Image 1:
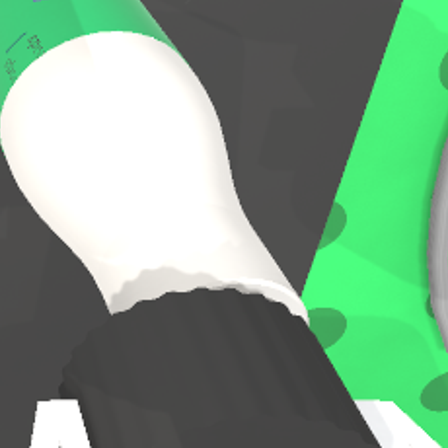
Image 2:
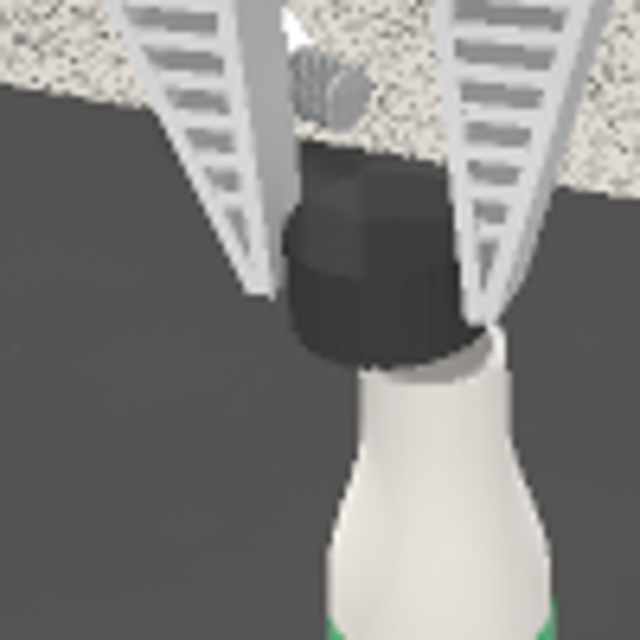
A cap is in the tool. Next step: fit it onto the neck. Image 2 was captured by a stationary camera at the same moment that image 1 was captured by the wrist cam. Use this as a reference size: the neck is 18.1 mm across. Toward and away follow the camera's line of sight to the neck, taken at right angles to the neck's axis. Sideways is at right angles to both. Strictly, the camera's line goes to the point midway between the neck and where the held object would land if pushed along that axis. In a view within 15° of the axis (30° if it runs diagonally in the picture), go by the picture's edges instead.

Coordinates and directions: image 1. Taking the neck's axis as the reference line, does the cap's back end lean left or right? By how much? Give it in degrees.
3.1° left
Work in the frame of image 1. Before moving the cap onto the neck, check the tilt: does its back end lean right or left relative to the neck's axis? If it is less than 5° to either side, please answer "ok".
ok
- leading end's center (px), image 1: [188, 381]
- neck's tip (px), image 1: [221, 346]
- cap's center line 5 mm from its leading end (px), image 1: [206, 428]
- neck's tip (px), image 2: [432, 345]
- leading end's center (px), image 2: [393, 314]
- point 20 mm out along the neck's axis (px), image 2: [428, 207]
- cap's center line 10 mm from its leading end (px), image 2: [386, 245]
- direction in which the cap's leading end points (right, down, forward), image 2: [0.13, 0.86, 0.50]
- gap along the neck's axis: 3.6 mm
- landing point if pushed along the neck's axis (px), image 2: [393, 339]
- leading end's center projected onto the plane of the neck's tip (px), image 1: [173, 350]
